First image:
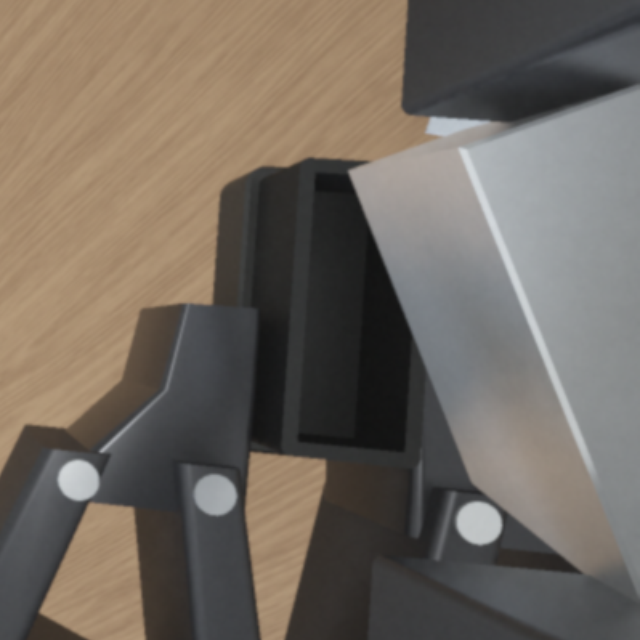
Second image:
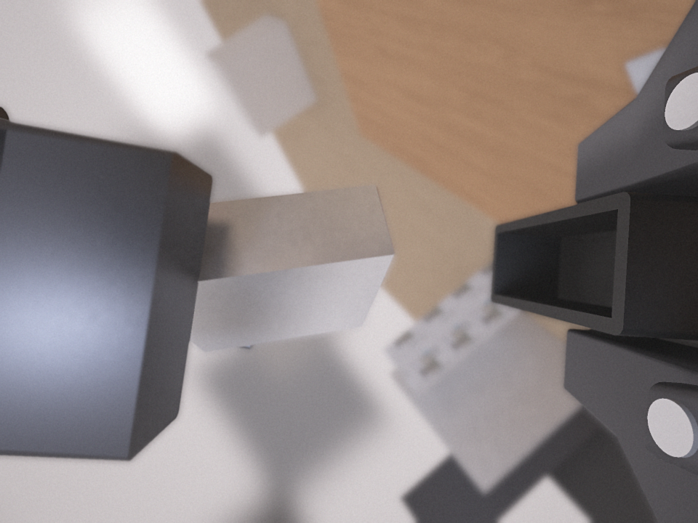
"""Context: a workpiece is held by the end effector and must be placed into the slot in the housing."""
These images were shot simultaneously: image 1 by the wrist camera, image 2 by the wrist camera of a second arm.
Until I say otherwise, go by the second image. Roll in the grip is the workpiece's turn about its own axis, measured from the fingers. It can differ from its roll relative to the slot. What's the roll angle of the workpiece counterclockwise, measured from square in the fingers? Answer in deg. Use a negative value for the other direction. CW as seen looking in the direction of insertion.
24
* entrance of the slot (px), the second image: (538, 263)
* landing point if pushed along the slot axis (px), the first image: (335, 311)
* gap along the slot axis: 24 mm
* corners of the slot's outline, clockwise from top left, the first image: (315, 172), (421, 178), (405, 452), (297, 442)
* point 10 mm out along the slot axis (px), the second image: (468, 258)
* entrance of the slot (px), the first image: (359, 310)
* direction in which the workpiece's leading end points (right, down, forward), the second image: [0.98, -0.13, 0.14]
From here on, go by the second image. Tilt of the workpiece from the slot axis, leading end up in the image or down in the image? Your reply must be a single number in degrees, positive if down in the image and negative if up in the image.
-11
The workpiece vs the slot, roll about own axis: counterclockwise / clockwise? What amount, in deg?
counterclockwise, 25°
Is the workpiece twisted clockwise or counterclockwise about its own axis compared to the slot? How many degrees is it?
counterclockwise, 25°
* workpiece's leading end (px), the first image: (467, 307)
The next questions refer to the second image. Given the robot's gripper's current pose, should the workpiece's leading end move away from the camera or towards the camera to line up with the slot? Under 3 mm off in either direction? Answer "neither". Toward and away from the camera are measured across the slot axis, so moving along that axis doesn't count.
neither
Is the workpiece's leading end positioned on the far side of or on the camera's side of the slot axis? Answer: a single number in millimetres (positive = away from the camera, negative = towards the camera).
0
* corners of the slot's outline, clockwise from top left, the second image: (497, 233), (618, 209), (611, 318), (493, 294)
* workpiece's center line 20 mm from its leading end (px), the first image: (591, 342)
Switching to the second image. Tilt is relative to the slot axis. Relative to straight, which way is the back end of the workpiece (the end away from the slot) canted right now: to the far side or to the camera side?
Camera side
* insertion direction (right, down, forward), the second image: [1.00, 0.07, 0.00]
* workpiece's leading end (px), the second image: (369, 269)
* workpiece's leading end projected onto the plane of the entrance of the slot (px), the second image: (538, 280)
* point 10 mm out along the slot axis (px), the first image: (408, 308)
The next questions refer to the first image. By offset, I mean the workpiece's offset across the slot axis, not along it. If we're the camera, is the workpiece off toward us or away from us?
toward us
